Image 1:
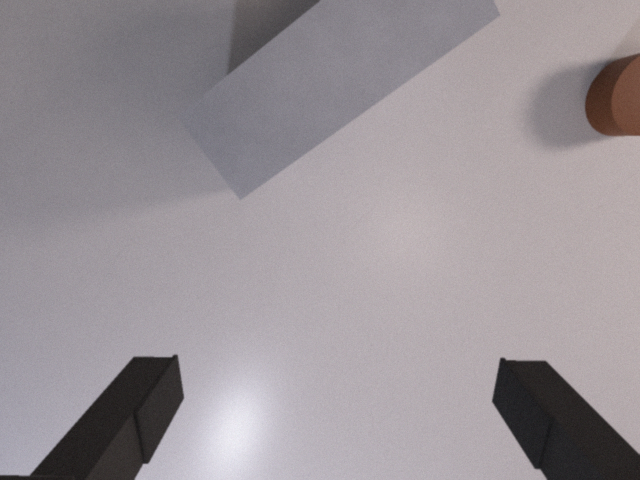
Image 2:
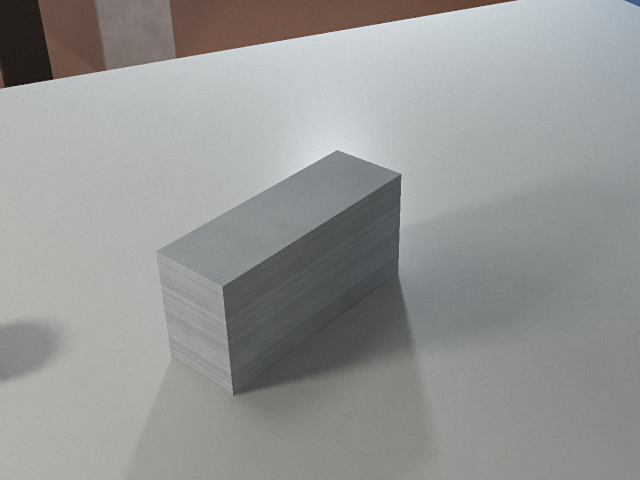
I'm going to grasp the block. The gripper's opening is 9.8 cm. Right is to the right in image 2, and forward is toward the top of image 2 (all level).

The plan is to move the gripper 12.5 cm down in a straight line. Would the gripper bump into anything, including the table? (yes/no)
no
